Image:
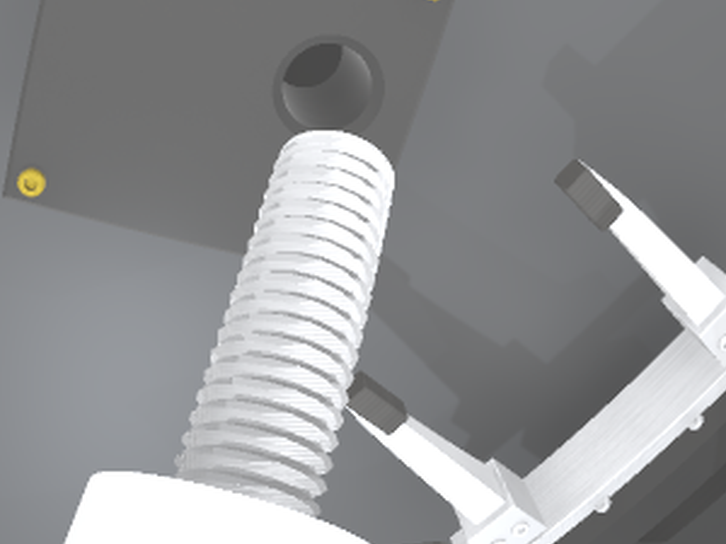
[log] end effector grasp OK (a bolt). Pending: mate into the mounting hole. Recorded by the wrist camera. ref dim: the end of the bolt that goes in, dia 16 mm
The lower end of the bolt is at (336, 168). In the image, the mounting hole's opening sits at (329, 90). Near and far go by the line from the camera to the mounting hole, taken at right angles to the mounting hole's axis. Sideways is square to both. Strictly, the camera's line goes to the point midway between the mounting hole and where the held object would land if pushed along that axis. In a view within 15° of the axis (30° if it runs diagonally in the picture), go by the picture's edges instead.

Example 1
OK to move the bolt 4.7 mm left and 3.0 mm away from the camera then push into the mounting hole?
No. That move goes the wrong way. Tilt the bolt's tail end 30 degrees right and 18 degrees toward the camera, pivoting on its tip. Shift the bolt 4.7 mm right and 3.0 mm away from the camera. Then slide it straight in.
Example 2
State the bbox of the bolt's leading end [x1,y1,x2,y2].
[283, 130, 390, 203]
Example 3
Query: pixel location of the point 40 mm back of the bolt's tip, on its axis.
(256, 456)
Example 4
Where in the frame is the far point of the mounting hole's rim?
(349, 128)
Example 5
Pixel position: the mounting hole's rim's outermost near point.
(308, 51)
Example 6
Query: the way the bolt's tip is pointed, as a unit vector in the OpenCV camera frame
[0.28, -0.74, 0.62]
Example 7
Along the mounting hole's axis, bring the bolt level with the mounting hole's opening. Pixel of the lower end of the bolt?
(299, 88)
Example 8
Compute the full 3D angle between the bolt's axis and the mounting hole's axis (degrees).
35 degrees
